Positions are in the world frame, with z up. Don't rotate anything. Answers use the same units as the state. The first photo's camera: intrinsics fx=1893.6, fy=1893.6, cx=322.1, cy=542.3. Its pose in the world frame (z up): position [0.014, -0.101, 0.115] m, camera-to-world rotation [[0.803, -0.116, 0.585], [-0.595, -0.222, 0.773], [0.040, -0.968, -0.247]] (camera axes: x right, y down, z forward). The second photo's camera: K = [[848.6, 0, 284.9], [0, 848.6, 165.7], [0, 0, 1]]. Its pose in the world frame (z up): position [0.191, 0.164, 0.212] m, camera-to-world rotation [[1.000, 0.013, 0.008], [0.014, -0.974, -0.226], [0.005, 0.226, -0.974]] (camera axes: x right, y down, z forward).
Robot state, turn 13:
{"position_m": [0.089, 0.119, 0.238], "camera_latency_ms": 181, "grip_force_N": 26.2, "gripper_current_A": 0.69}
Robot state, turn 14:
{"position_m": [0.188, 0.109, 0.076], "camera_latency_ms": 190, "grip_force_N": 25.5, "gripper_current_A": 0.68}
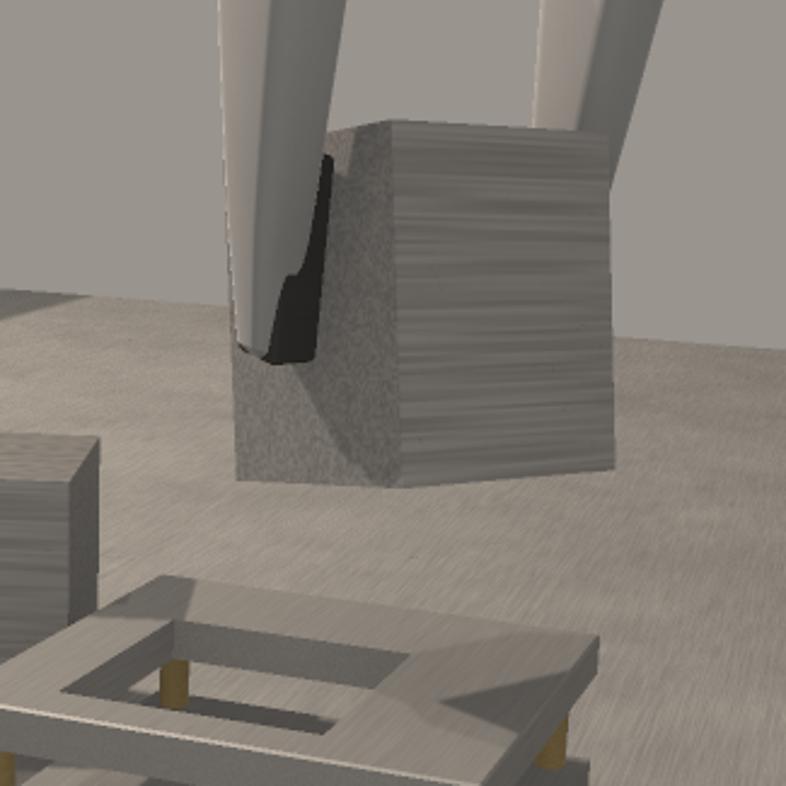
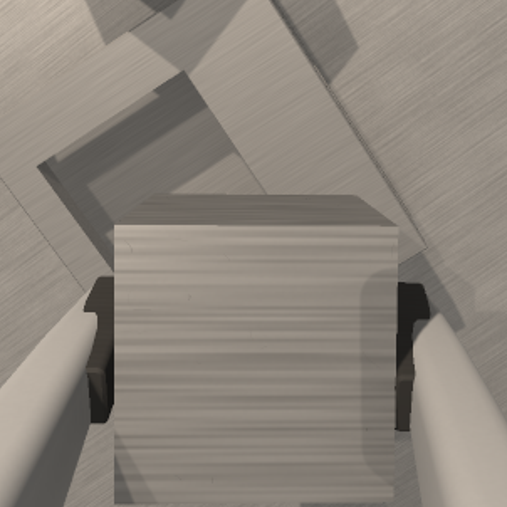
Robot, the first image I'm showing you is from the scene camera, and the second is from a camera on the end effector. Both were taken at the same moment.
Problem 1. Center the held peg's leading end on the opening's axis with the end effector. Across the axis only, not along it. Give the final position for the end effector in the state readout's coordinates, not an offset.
[0.166, 0.121, 0.076]
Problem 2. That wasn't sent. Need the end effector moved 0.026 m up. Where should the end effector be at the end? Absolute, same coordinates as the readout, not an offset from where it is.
[0.188, 0.109, 0.102]
